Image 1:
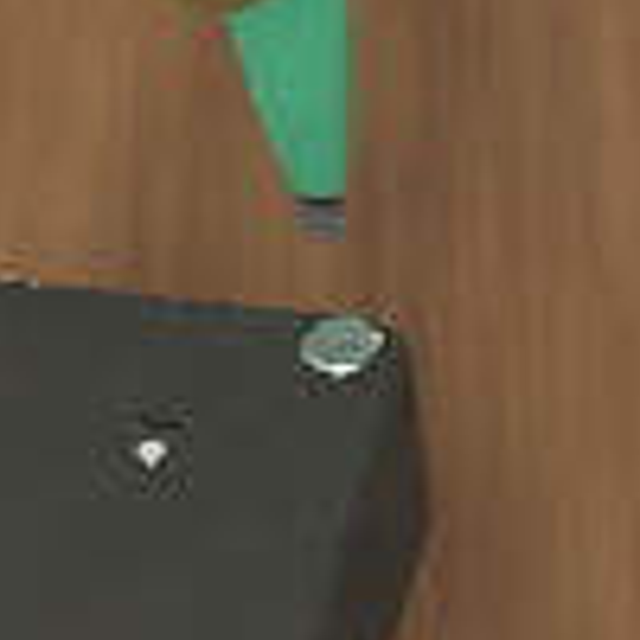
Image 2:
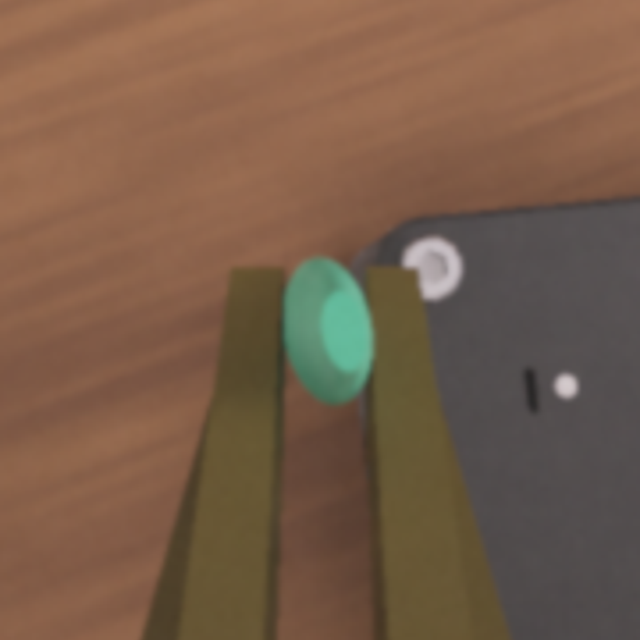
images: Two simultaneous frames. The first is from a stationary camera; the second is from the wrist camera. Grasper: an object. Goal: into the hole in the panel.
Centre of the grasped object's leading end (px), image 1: (327, 238)
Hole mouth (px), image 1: (164, 421)
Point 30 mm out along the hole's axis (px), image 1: (112, 159)
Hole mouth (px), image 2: (531, 390)
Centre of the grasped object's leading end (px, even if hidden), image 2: (308, 329)
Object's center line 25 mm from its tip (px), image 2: (319, 330)
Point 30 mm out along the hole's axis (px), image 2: (634, 381)
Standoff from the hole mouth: 0.2 mm
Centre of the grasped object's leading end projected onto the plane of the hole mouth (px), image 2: (308, 330)
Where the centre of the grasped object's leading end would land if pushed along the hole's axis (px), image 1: (327, 239)

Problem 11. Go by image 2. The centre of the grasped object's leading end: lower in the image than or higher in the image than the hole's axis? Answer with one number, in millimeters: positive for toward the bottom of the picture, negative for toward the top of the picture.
-5.6

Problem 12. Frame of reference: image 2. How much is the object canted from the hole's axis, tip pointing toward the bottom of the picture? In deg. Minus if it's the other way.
-3

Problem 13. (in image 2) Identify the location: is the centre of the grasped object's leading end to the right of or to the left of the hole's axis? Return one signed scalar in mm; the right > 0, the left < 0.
-22.6

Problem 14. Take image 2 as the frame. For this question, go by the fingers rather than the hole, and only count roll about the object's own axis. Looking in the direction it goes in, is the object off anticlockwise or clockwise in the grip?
anticlockwise

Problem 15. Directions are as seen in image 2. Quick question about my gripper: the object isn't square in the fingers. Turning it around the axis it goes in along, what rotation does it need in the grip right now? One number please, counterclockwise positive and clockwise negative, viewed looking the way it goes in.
-9°

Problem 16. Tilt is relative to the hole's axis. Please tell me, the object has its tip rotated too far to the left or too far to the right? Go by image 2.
Too far to the right.
